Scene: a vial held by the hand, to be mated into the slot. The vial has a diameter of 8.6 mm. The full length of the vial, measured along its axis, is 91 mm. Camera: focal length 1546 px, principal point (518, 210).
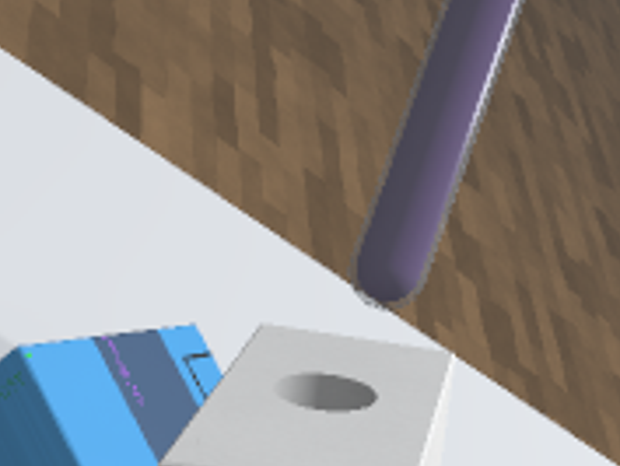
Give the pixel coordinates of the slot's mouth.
(325, 391)
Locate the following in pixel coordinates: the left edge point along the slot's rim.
(273, 385)
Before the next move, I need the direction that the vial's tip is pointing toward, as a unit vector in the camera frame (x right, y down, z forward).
[-0.32, 0.93, -0.15]
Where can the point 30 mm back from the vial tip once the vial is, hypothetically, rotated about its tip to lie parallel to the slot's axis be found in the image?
(408, 39)
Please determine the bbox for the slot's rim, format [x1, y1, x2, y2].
[273, 373, 377, 411]
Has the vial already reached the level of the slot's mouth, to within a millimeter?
no
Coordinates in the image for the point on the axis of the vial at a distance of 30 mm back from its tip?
(463, 58)
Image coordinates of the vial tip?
(374, 307)
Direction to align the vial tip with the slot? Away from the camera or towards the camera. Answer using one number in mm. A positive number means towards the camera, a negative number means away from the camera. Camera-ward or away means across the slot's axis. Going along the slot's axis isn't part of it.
8.2
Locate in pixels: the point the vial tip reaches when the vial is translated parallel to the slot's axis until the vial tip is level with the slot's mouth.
(366, 370)
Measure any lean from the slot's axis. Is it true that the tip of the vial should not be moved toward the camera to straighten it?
Yes
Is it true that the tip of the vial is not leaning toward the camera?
No
